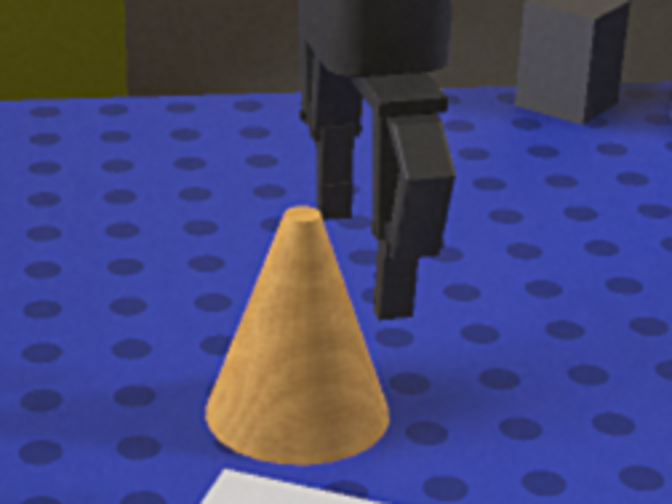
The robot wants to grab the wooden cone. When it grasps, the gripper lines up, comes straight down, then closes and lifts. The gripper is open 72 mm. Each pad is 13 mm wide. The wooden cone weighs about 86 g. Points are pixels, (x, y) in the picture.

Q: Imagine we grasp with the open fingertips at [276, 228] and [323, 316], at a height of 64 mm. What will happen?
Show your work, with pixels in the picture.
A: Way in: clear.
The fingers overlap it by 23 mm from their tips.
Width at the pads: 28 mm
Once gripped, the pads press on it about 20° from head-on.
Weight: about 86 g
Center of mass: [298, 356], 1 mm horizontally from the middle of where it's gripped
The pads can hold that.
Answer: It's held firmly, and lifts cleanly.
